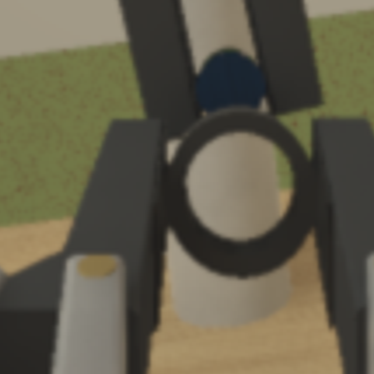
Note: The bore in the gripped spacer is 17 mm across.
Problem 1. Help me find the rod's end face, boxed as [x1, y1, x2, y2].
[196, 52, 265, 125]
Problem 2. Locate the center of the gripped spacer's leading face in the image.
(239, 182)
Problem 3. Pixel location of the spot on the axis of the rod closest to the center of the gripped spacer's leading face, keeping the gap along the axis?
(230, 88)
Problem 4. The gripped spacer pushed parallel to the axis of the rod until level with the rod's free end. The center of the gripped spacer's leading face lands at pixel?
(239, 180)
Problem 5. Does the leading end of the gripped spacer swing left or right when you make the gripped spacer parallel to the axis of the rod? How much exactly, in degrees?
0°
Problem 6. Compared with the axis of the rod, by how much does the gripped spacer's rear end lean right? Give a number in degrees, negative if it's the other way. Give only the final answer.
0
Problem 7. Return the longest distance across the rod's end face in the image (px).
73
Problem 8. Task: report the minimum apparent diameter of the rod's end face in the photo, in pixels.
69
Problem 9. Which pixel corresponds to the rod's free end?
(230, 88)
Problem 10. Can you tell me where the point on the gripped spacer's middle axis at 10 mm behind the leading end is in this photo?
(240, 189)
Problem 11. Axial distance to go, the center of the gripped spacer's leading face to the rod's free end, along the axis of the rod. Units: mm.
Unclear when looking along the axis: about 0 to 8 mm. A side view would settle it.
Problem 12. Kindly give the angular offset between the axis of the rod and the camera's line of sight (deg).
2
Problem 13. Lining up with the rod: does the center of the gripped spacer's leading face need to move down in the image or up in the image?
Up
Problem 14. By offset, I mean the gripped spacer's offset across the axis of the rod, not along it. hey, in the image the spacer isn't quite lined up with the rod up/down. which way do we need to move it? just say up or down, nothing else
up
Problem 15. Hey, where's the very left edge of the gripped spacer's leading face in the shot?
(168, 181)
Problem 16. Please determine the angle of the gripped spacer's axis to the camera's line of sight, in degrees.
6
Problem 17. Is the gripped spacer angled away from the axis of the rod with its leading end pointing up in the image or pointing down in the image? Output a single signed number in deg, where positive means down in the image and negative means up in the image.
0
